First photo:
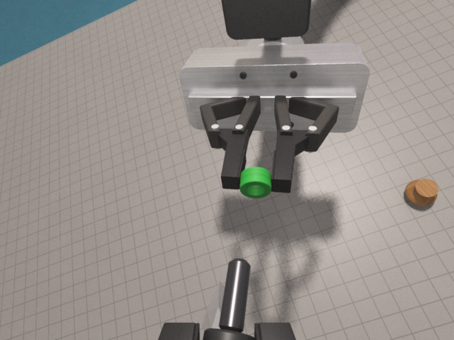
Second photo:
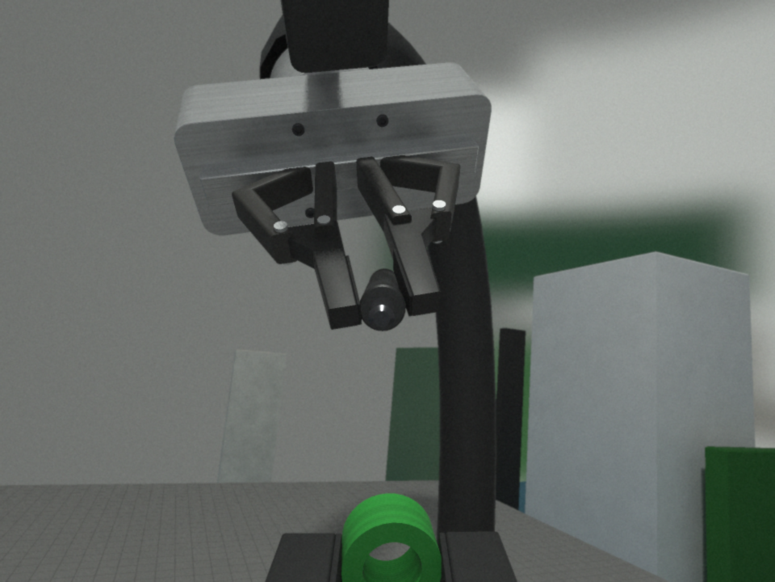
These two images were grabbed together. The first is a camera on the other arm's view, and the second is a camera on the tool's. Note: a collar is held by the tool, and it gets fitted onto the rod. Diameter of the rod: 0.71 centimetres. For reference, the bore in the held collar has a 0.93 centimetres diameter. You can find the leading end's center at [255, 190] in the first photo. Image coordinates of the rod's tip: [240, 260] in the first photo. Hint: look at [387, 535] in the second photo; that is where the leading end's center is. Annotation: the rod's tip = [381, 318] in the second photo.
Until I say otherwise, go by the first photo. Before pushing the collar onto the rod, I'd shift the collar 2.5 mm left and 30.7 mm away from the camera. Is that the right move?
No. That move goes the wrong way. Tilt the collar's rear end 5° right, pivoting on its leading end. Shift the collar 2.5 mm left and 30.7 mm towards the camera. Then guide it straight on.
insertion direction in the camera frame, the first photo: [-0.16, 0.80, -0.58]
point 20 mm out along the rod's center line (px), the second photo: [380, 333]
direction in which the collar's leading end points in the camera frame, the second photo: [-0.09, -0.11, 0.99]
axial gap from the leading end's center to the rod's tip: 46.5 mm
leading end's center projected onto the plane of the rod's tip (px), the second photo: [387, 431]
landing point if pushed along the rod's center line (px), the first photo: [244, 286]
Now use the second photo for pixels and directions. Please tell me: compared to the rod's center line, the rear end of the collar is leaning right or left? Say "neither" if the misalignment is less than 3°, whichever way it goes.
right
